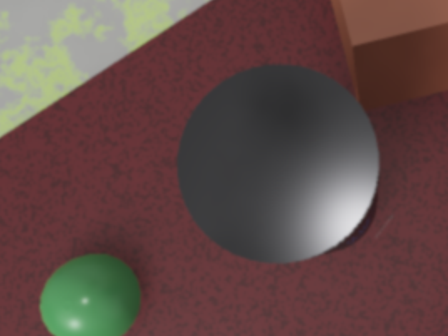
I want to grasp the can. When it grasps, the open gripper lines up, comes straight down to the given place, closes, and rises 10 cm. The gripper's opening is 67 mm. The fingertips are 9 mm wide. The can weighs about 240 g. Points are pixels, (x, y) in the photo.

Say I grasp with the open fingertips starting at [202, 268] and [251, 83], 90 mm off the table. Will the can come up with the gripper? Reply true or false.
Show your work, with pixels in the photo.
Way in: clear.
The fingers overlap it by 44 mm from their tips.
They meet a corner or a slope.
That's too steep for friction to hold.
Answer: false
